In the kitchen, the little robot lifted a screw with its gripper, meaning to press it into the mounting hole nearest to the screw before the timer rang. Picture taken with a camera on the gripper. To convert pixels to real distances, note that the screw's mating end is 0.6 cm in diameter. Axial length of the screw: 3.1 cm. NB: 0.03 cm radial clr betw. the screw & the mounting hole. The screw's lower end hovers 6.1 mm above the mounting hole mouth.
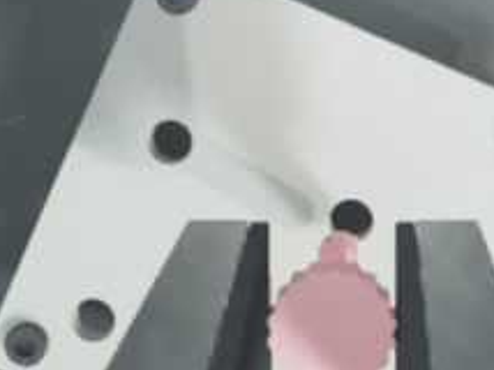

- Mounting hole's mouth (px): [351, 221]
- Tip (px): [340, 251]
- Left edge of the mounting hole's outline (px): [328, 219]
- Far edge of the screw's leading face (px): [338, 271]
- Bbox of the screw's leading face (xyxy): [319, 230, 360, 271]
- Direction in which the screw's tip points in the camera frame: [0.00, -0.06, 1.00]
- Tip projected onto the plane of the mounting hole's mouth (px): [341, 238]
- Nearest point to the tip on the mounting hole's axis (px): [350, 232]
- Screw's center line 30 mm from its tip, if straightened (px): [332, 329]

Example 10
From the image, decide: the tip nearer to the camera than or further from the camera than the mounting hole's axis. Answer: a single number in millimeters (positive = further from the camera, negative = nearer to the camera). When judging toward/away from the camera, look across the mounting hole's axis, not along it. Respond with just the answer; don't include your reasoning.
2.7

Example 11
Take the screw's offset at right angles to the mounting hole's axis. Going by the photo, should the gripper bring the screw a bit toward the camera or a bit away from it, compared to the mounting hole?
A bit toward the camera, 2.7 mm.
